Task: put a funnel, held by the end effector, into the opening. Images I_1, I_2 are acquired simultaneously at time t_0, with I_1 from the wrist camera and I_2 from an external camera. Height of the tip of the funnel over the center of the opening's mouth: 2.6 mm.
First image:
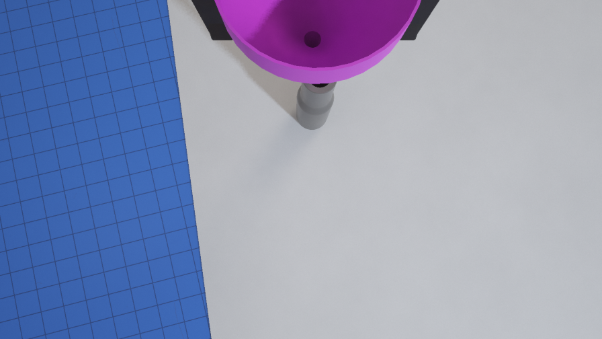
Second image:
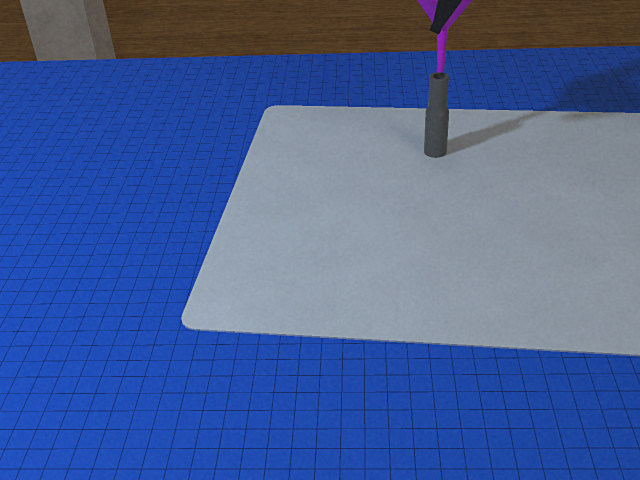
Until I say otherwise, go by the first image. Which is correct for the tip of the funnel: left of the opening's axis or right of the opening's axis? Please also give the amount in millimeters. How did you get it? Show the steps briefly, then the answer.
Tip at (310, 74), opening at (319, 76)
Gap along the axis ≈ 2.6 mm
Pushed straight in, it lands at (309, 76)
Its miss has a component of 10.0 px left
Scale that way ≈ 2.11 px/mm
Offset = 10.0 / 2.11 = 4.7 mm
Answer: Left, 4.7 mm

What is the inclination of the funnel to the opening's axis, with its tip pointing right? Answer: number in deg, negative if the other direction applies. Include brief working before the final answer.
Tip at (310, 74)
50 mm back along its center line: (313, 22)
If it were straight, that would be at (316, 23)
The difference has a component of 3.2 px left
At about 2.98 px/mm, that's 3.2 / 2.98 = 1.1 mm
Its tail end leans asin(1.1 / 50) = 1° that way, so its tip points right
Answer: 1

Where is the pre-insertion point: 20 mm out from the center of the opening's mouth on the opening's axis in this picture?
(323, 60)

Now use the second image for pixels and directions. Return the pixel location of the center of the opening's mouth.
(439, 76)

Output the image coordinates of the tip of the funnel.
(440, 71)

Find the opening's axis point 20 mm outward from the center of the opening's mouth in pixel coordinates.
(440, 54)

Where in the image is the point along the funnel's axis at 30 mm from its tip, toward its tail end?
(442, 37)

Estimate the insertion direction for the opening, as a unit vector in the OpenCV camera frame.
[0.04, 0.79, 0.61]

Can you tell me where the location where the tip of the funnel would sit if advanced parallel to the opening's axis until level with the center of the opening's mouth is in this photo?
(440, 73)
